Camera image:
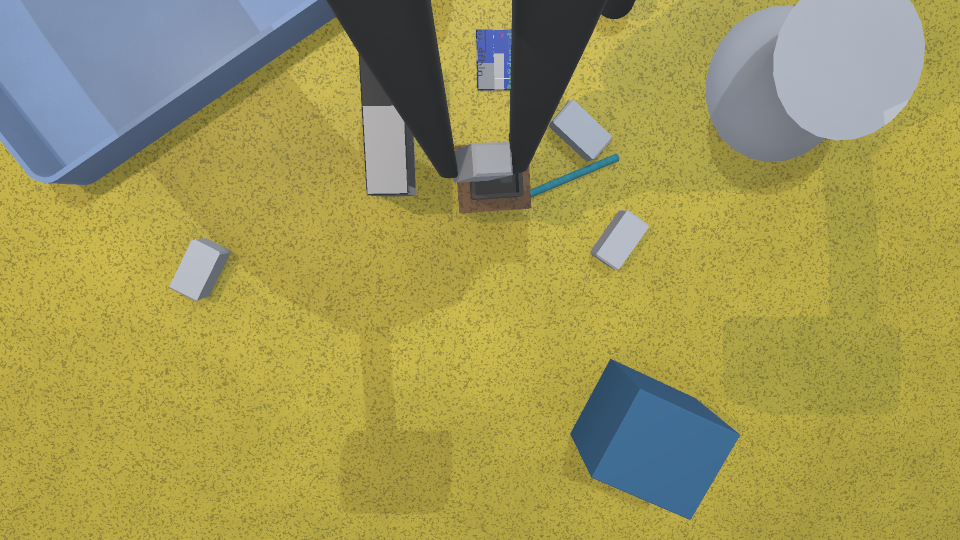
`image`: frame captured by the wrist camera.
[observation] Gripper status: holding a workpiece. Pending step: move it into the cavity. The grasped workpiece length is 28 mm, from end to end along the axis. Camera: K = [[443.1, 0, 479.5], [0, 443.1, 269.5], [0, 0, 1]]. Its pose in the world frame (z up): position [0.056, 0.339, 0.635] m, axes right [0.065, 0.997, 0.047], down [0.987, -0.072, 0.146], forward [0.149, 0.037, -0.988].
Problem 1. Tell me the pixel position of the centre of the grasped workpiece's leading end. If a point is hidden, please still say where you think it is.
(469, 167)
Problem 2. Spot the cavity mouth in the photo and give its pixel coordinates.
(496, 175)
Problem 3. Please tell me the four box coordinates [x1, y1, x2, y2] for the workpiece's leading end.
[453, 155, 484, 180]
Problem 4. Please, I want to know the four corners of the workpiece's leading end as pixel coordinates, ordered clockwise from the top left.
(453, 156), (482, 155), (484, 178), (455, 180)
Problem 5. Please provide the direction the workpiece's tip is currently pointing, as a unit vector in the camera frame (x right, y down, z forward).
[-0.32, -0.11, 0.94]
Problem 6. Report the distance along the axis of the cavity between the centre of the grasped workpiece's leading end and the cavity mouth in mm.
Unclear from nearly end-on: probably 0 to 15 mm. A look from the side would help.
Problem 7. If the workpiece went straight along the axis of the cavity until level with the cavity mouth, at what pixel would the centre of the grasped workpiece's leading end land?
(468, 170)
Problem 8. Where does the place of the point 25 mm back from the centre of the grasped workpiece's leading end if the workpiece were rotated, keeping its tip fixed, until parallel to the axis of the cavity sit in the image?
(470, 161)
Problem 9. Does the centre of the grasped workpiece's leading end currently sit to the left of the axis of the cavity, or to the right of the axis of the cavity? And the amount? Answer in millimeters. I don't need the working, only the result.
left, 12.1 mm
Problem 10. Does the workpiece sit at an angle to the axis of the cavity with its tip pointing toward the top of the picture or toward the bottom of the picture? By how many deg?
down, 1 degree
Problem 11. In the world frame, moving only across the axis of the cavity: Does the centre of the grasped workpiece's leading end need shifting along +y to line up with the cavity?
yes
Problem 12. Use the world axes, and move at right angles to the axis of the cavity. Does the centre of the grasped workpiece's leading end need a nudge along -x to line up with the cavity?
no
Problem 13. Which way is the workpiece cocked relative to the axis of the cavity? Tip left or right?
left
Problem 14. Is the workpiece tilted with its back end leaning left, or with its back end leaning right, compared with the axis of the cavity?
right
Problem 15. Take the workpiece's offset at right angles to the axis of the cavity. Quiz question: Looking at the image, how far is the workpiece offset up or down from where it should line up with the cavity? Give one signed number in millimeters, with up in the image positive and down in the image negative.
+2.1 mm
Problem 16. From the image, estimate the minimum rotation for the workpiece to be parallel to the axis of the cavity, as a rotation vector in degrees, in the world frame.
[16, 0, 0]
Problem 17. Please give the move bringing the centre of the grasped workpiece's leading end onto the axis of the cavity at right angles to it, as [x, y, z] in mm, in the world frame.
[2.9, 12.0, 0.0]
